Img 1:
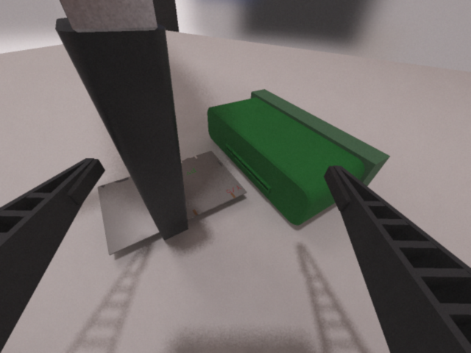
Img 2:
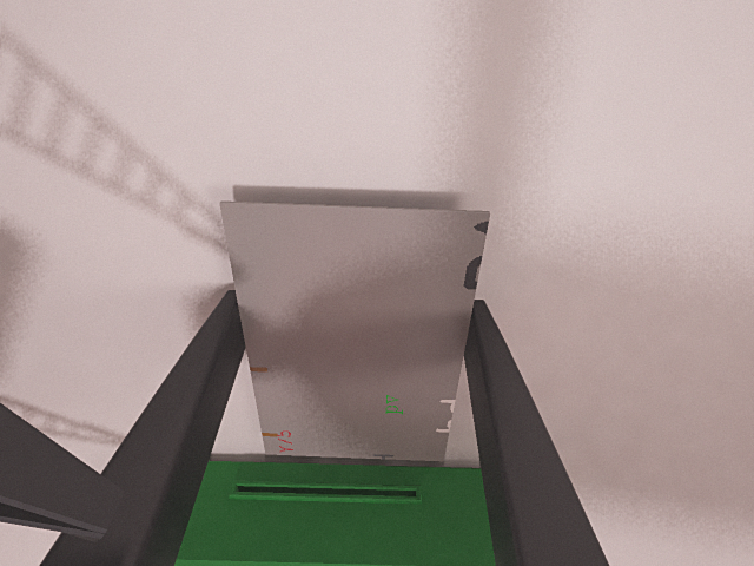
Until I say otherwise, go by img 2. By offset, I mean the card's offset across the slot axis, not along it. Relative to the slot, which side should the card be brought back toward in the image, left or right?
Left
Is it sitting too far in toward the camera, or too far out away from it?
Too far out away from it
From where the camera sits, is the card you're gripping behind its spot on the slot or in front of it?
Behind
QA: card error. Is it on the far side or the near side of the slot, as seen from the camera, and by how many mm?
Far side, 4.6 mm
